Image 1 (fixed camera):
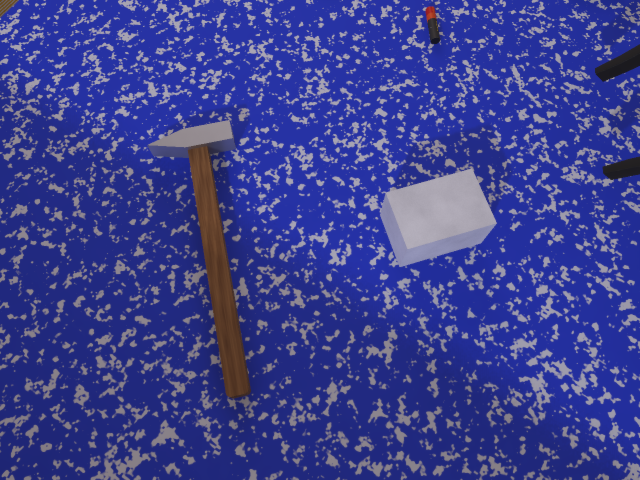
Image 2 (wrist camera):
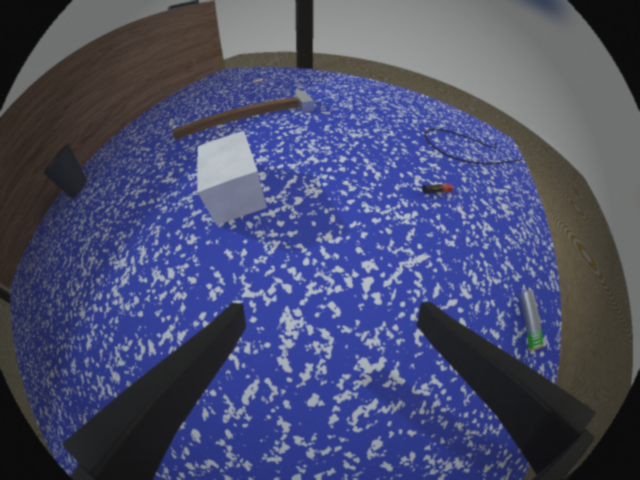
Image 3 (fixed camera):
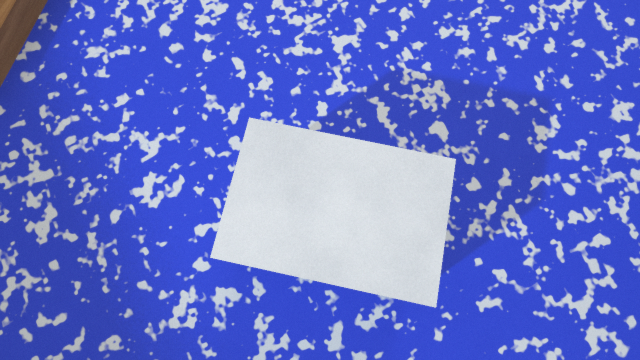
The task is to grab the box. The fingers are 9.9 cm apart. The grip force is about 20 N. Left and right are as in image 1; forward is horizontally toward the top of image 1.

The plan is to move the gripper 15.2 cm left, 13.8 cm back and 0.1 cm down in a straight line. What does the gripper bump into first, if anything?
The box
